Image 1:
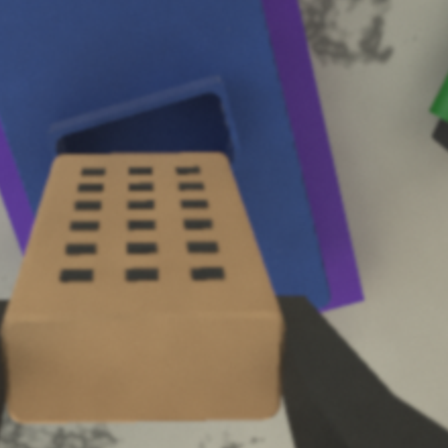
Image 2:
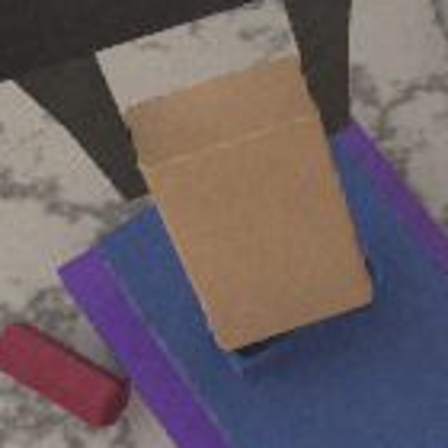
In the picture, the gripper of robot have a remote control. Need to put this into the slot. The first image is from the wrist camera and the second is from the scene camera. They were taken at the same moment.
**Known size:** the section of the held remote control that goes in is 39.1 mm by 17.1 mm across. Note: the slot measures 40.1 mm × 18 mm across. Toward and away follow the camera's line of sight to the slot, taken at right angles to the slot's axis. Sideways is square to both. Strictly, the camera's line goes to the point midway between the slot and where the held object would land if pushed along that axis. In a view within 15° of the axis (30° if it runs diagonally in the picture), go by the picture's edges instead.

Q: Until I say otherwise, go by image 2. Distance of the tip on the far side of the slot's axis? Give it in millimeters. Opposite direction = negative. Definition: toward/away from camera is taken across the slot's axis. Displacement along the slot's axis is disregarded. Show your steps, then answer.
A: Image 2: tip at (289, 298), slot at (294, 293)
Image 1: tip at (140, 190), slot at (145, 151)
Let g be the gap along the axis, d the offset away from image 2's camera, and s the offset to the right in image 2
s ≈ -1.4 mm
In image 2 it looks -0.9 mm out along the axis: 0.46 g + 0.89 d = -0.9
In image 1 it looks 8.6 mm out along the axis: 0.24 g - 0.97 d = 8.6
Solving: g = 10.3 mm, d = -6.3 mm
So: -6.3
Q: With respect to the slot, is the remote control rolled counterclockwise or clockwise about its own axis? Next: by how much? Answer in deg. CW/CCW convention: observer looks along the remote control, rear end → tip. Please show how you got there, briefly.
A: Across its tip, its midline runs from (215, 323) to (363, 273)
Matched to the slot, that would run from (223, 340) to (354, 257)
So it's rolled about 16° clockwise
So: 16° clockwise
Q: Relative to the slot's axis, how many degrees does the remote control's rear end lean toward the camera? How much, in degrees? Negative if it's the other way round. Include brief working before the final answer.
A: Tip at (289, 298)
50 mm back along its center line: (254, 202)
If it were straight, that would be at (254, 202)
The difference has a component of 0.0 px toward the camera
At about 3.84 px/mm, that's 0.0 / 3.84 = 0.0 mm
Its rear end leans asin(0.0 / 50) = 0° that way
So: 0
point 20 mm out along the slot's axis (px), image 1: (146, 173)
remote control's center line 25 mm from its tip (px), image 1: (141, 224)
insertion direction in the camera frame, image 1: [-0.01, -0.39, 0.92]
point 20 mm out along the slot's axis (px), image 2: (280, 257)
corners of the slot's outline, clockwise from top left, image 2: (206, 310), (342, 224), (381, 275), (244, 363)
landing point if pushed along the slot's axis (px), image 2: (296, 316)
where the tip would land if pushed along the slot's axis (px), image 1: (140, 178)
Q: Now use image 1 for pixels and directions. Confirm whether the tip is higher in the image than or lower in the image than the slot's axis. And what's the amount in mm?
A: 6.4 mm lower
